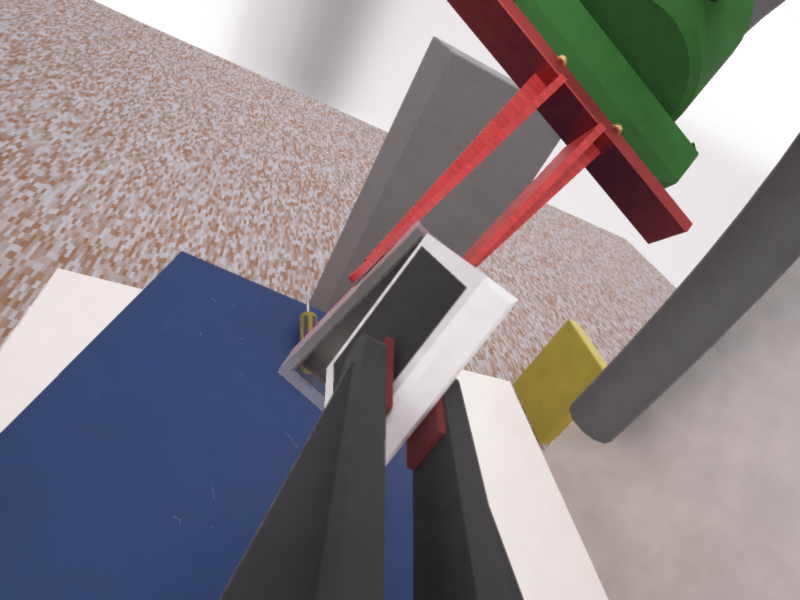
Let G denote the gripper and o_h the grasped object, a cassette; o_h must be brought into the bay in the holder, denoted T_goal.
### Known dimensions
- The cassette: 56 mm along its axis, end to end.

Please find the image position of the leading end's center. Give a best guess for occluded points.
(385,308)
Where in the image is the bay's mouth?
(372,322)
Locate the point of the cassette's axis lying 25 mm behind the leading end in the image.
(395,338)
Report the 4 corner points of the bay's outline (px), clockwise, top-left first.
(421,239), (453,271), (326,399), (293,371)
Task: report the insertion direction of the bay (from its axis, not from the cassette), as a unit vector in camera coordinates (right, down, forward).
[-0.03, -0.18, 0.98]
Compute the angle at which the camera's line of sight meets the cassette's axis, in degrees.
17
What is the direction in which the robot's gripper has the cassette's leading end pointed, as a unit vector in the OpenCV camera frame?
[-0.12, -0.26, 0.96]
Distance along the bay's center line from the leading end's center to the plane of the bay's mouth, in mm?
Hard to tell when looking along the axis: roughly 0 to 6 mm. A side view would settle it.
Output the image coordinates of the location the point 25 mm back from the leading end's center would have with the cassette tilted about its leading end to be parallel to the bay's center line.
(385,329)
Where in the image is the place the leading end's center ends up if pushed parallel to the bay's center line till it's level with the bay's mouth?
(385,306)
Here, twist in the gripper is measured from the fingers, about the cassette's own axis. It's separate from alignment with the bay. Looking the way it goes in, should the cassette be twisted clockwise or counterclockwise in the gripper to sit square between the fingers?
It should be twisted counterclockwise in the gripper.
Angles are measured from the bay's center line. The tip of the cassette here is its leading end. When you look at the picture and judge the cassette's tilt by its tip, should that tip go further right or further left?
The tip should go further right.
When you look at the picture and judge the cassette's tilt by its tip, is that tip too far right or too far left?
The tip is too far left.
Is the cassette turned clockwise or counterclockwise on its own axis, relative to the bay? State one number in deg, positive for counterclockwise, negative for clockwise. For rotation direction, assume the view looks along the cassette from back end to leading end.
8
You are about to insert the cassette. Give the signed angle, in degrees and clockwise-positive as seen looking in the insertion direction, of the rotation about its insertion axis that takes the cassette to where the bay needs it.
+8°
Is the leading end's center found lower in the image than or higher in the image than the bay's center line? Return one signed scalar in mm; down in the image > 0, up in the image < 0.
-4.5
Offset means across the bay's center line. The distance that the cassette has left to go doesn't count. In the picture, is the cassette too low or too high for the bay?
It's too high in the picture.
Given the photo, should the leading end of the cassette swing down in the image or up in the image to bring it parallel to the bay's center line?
Down
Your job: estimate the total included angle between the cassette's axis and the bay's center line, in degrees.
7
